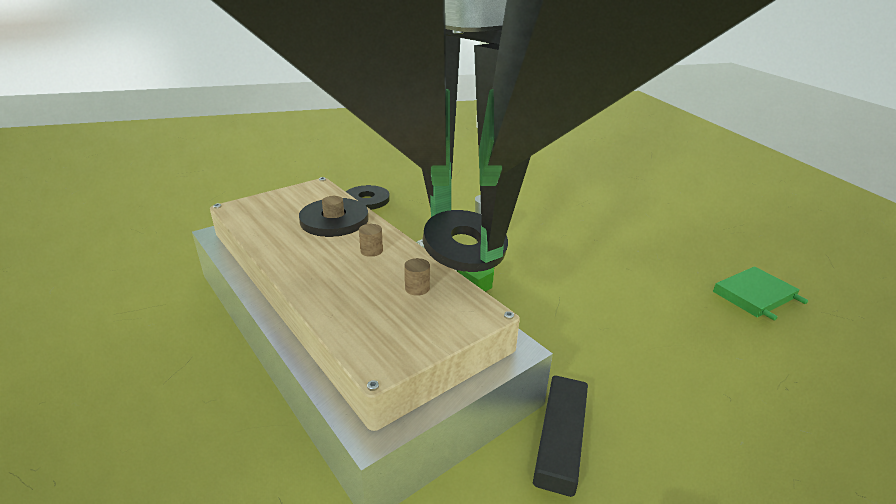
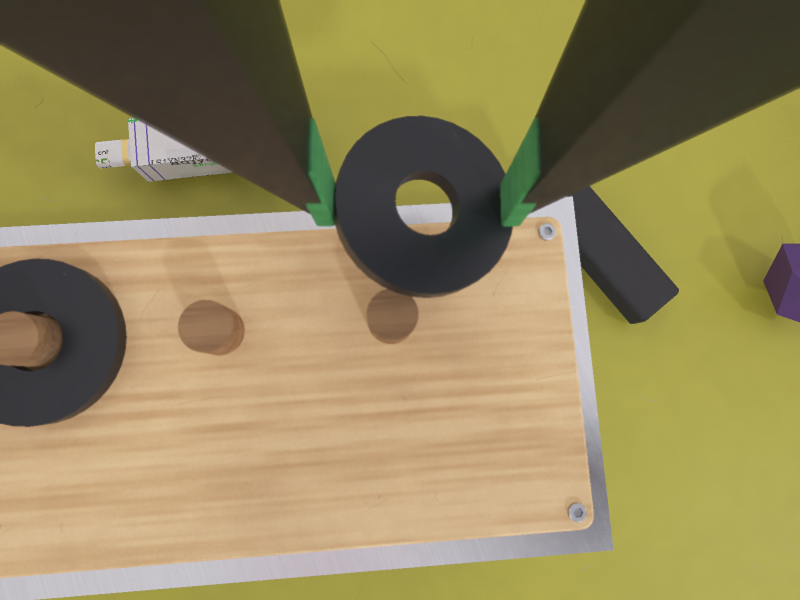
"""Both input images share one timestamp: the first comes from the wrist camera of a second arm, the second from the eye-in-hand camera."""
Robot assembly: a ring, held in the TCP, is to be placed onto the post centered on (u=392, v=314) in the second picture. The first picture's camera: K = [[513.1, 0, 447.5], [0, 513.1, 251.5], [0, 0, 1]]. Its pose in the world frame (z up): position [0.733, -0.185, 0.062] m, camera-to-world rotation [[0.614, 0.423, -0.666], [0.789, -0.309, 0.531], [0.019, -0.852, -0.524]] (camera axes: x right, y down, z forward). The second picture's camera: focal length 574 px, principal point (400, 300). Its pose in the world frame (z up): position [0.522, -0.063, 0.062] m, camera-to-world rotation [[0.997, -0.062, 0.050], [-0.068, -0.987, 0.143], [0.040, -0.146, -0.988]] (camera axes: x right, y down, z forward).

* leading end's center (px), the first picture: (464, 243)
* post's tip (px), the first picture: (417, 265)
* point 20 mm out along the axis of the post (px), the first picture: (416, 234)
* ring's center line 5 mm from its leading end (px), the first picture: (465, 237)
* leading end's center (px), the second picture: (421, 210)
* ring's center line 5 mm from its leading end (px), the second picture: (426, 204)
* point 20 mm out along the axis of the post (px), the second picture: (394, 304)
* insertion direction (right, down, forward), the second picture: [-0.04, 0.15, 0.99]
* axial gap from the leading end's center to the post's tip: 9.5 mm
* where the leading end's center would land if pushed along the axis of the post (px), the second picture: (419, 220)
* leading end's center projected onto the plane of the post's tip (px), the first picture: (463, 257)

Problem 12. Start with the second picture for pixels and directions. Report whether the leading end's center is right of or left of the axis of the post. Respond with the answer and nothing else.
right

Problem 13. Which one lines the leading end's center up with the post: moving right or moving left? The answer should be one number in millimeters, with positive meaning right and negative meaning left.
-7.7

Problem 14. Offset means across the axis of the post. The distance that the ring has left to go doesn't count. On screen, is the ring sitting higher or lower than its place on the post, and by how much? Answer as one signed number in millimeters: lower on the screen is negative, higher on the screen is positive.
+27.7 mm

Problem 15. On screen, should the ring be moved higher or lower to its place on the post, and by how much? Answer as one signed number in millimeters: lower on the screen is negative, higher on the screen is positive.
-27.7 mm
